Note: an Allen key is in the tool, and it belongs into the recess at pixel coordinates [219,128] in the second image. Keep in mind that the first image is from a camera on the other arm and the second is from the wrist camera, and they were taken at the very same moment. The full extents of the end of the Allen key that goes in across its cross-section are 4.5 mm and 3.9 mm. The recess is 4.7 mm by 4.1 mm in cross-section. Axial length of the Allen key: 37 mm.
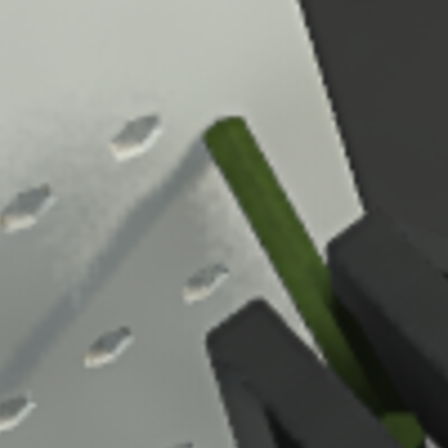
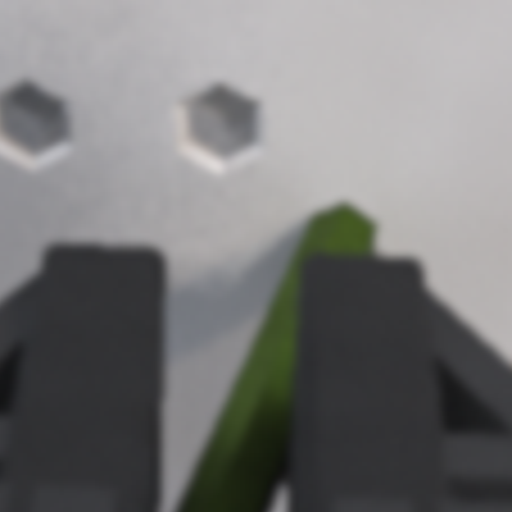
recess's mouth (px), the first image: [137, 137]
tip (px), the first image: [222, 129]
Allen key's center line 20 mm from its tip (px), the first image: [322, 307]
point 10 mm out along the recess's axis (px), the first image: [201, 219]
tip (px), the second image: [344, 233]
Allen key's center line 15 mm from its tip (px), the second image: [287, 365]
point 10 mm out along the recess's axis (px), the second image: [199, 208]
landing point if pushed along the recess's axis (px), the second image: [345, 230]
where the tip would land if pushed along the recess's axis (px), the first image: [220, 125]
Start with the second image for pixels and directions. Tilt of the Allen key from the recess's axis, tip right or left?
right
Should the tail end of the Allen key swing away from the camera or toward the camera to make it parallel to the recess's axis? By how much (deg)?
2° toward
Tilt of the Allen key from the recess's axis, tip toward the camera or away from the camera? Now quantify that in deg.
2° toward
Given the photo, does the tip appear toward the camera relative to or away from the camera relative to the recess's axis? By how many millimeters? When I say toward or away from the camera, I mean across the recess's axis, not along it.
4.8 mm away
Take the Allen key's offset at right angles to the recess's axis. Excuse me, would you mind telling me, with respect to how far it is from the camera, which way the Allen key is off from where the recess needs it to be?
Too far from the camera
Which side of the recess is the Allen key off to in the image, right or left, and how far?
Right, 8.2 mm
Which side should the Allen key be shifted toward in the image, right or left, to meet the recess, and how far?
Left, 8.2 mm
